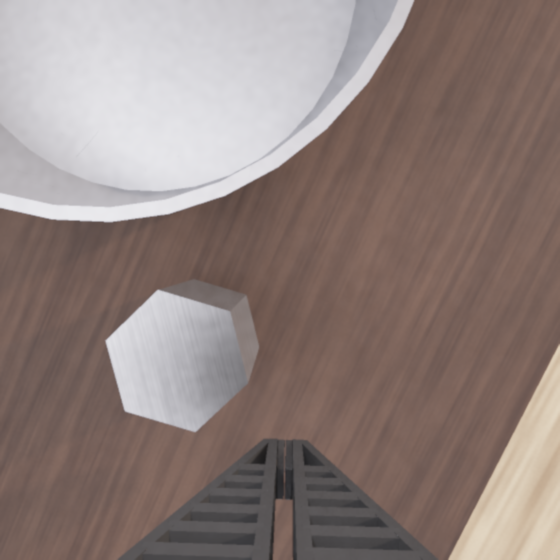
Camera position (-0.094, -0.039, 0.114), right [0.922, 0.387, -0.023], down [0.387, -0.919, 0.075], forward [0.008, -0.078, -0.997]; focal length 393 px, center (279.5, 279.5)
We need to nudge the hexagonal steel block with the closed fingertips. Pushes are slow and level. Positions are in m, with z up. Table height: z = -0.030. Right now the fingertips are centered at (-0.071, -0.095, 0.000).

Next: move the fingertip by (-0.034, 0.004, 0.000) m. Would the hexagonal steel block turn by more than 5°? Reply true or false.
true
